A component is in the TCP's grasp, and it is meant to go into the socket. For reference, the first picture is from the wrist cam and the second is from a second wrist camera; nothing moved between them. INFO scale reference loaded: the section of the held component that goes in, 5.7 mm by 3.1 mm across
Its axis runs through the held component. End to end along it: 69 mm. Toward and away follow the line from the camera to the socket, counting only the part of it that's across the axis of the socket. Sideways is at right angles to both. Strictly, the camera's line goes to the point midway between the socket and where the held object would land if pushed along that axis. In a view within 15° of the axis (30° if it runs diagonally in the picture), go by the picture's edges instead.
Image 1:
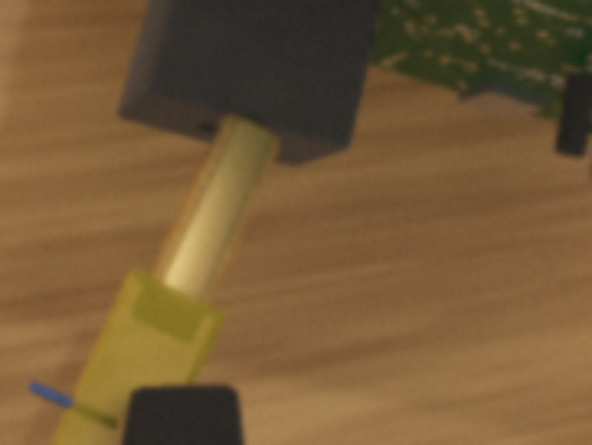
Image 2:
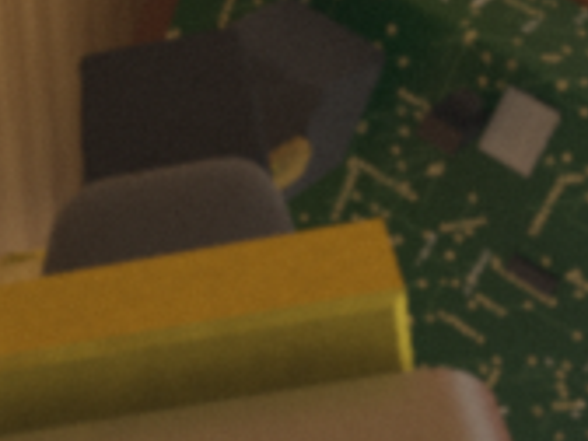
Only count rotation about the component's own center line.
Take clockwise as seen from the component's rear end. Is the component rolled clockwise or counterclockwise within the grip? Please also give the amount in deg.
clockwise, 25.0°

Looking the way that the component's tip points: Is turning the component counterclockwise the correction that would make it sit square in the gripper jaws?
yes

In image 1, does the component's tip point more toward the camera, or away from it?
away

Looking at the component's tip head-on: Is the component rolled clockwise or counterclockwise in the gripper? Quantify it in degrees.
counterclockwise, 25.0°

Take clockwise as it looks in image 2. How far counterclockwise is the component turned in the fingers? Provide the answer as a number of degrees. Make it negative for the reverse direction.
-25.0
